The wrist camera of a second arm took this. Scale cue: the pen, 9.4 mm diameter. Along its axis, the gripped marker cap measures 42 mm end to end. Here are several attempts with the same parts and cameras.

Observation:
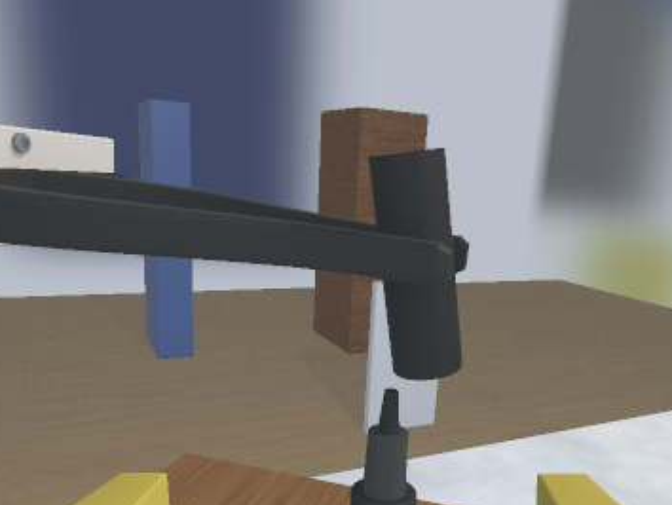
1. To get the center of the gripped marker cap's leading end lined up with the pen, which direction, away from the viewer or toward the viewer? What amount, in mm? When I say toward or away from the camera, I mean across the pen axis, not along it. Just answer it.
Away, 1.6 mm
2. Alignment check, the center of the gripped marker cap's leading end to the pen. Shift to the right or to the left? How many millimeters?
Left, 7.0 mm
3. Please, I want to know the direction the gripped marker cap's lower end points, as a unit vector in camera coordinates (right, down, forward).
[0.12, 0.95, 0.29]

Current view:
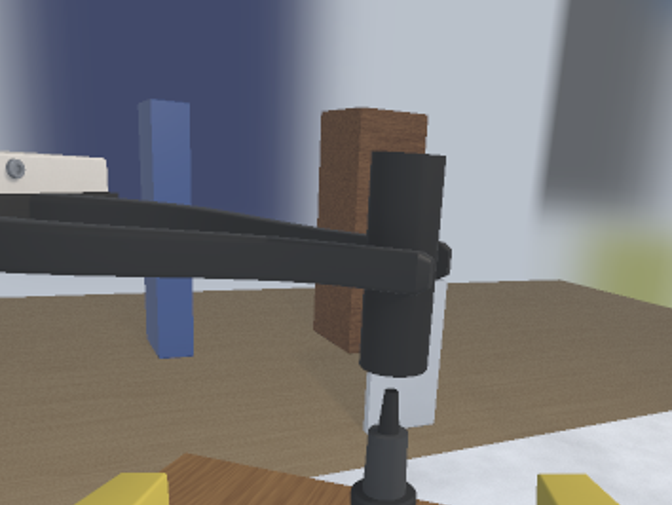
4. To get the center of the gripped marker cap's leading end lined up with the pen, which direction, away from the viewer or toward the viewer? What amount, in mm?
0.0 mm
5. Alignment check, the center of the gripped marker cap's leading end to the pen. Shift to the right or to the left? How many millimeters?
0.0 mm
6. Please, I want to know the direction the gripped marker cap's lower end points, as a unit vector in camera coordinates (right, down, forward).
[-0.07, 0.96, 0.27]

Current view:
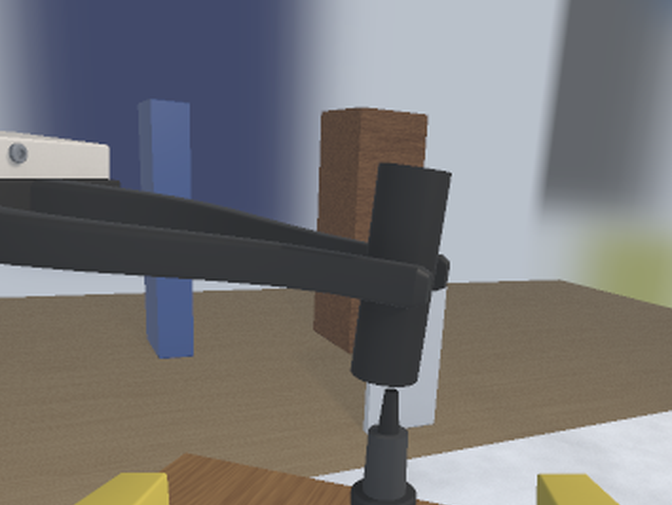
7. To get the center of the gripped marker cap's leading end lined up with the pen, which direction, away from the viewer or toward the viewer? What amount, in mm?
Toward, 0.3 mm
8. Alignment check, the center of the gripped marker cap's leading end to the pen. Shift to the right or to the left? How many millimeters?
Right, 1.8 mm
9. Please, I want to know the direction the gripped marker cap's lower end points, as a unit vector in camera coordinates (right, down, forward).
[-0.14, 0.96, 0.25]

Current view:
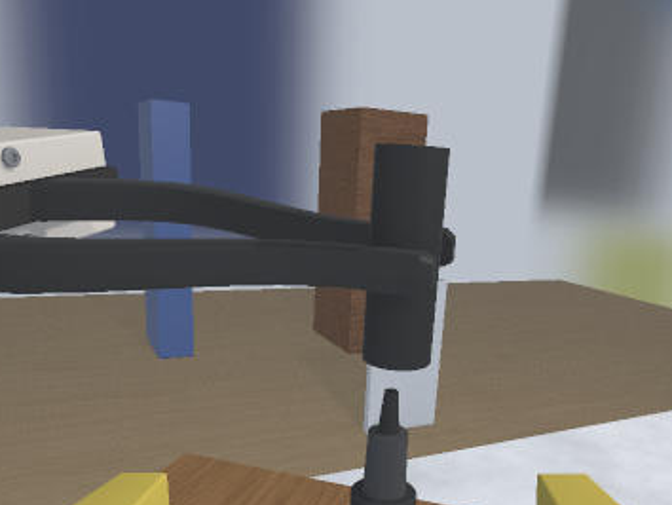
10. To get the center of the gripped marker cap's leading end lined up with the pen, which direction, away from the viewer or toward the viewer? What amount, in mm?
Toward, 0.1 mm
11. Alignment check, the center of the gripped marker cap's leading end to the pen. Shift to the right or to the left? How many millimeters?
Left, 0.5 mm
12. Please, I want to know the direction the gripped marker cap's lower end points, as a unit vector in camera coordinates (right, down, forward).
[-0.07, 0.96, 0.27]

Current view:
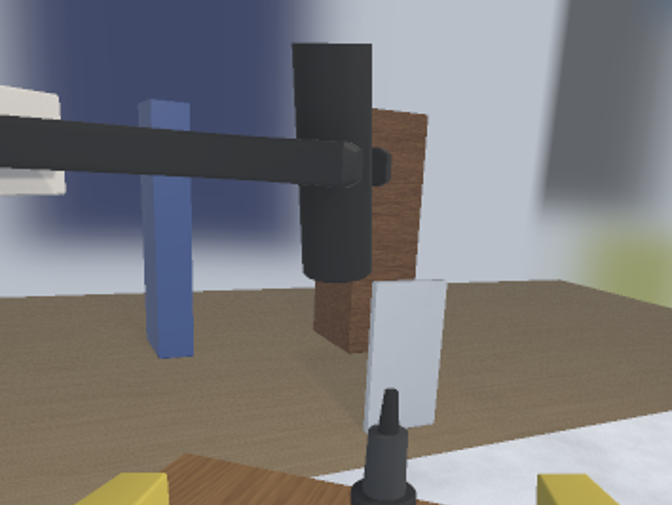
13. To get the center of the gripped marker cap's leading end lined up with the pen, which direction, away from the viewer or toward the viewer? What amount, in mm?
Toward, 4.7 mm
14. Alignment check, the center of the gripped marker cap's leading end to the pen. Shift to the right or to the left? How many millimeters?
Right, 12.5 mm
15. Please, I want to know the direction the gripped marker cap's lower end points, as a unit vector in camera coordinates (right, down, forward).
[-0.01, 0.90, 0.44]
